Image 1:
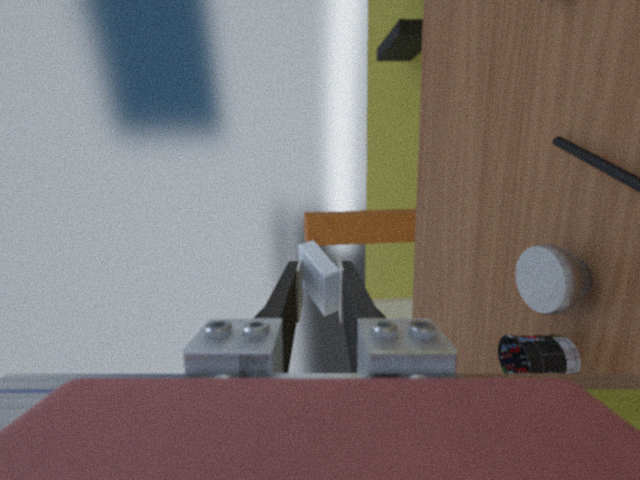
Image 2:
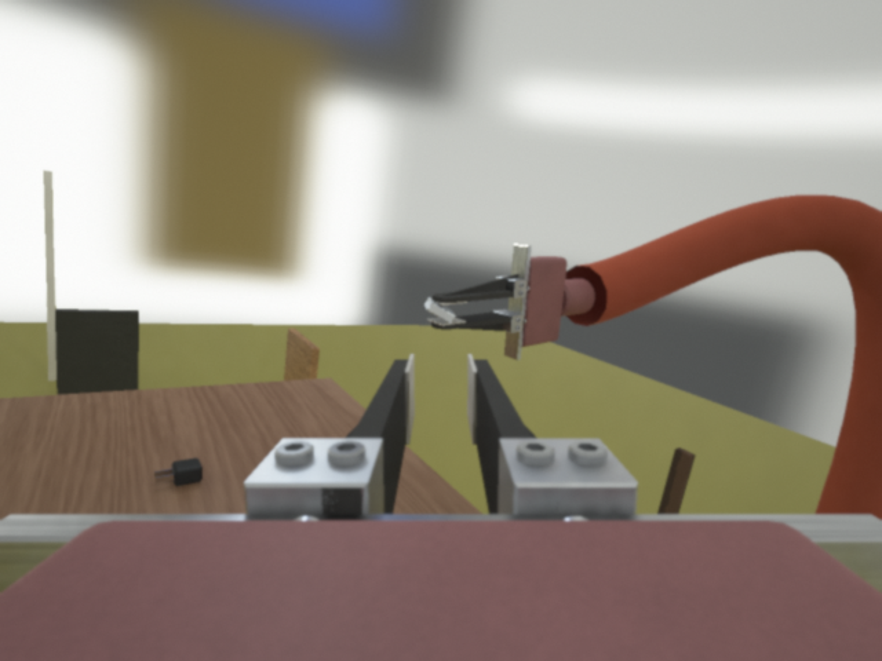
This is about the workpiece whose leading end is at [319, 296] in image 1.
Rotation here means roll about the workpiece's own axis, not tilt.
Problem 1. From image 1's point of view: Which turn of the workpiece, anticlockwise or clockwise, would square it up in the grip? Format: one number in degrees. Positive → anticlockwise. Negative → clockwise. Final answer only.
-29
